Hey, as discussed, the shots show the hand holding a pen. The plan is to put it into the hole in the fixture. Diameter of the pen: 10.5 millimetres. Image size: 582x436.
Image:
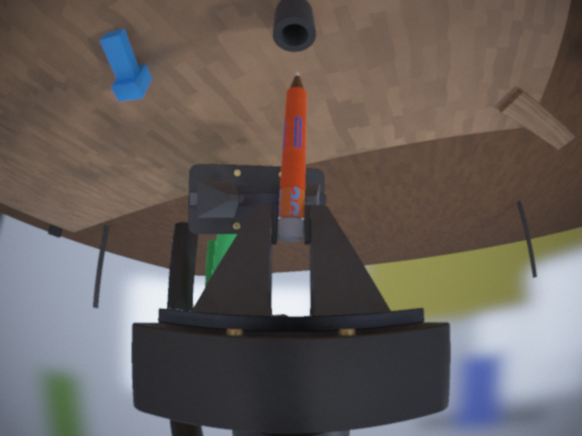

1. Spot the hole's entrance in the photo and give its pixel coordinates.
(294, 35)

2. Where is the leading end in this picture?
(297, 72)

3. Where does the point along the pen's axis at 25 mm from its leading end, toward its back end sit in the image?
(295, 107)

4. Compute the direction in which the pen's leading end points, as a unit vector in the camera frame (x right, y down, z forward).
[0.04, -0.97, 0.22]

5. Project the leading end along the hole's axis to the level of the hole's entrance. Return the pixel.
(297, 57)

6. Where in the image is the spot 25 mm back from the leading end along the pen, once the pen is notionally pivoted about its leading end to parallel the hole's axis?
(298, 103)

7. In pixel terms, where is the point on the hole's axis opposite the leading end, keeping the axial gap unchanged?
(294, 48)

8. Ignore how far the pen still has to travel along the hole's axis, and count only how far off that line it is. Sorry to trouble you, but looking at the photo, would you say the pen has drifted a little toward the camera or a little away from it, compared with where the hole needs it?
away

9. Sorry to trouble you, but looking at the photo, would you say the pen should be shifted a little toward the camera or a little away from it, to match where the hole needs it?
toward

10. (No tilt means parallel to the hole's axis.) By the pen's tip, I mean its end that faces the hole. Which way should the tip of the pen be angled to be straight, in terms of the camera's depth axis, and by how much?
Away from the camera, 8°

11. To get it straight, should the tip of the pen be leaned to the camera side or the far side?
Lean it 8° to the far side.

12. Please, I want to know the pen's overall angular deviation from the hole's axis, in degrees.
8°
